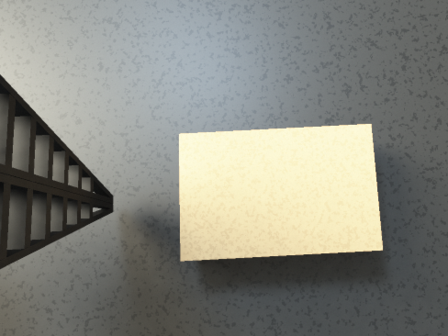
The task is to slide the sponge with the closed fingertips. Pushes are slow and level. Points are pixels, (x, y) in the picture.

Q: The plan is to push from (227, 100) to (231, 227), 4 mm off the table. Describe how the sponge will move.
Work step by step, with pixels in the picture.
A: In the picture, it goes mostly down.
The center of mass is at (278, 194).
The push's line passes left of the center of mass.
Pushing down, left of the center of mass, turns it counterclockwise.
Answer: It slides, and turns counterclockwise by about 45° (seen from above).
